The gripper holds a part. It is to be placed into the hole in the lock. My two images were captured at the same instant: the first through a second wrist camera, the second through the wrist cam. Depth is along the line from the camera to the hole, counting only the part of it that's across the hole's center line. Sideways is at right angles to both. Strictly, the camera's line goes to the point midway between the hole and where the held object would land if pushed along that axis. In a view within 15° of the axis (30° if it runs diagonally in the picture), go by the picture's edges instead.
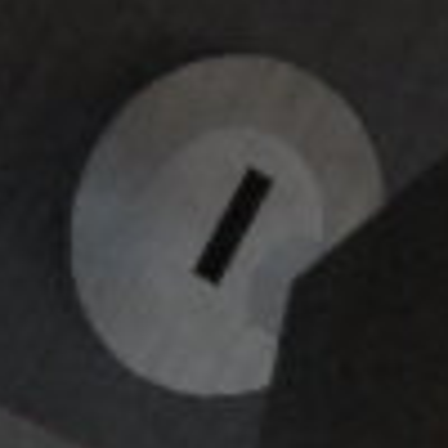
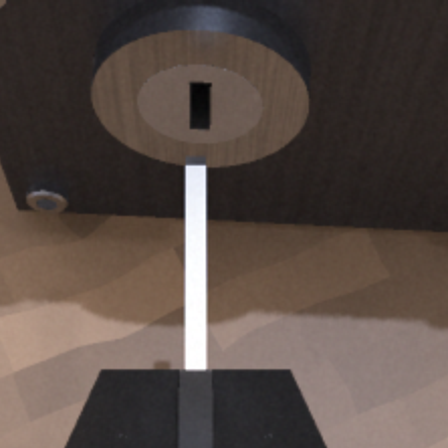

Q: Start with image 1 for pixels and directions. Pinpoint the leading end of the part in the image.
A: (271, 270)

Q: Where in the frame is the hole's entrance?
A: (233, 225)

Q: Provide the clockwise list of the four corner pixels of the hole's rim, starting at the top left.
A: (248, 164), (274, 180), (217, 287), (191, 272)

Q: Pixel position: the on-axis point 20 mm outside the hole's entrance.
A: (361, 273)

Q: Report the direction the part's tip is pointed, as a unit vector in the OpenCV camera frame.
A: [-0.48, -0.03, 0.88]

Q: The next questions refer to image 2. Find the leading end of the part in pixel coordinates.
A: (195, 162)

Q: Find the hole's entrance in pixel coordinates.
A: (200, 106)

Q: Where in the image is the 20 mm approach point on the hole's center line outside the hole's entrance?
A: (190, 267)

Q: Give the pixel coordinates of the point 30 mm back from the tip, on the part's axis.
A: (195, 424)

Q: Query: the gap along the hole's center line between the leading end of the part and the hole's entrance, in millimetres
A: 8 mm

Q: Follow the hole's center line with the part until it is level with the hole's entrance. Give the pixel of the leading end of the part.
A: (199, 95)

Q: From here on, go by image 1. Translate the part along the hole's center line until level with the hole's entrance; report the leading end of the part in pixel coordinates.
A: (220, 250)

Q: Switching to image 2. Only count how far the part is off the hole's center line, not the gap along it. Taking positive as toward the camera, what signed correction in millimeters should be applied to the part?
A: -2 mm

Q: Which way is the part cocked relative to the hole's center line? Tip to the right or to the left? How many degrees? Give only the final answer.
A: Left, 3 deg

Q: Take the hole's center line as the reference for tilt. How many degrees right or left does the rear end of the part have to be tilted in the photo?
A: 3° left.
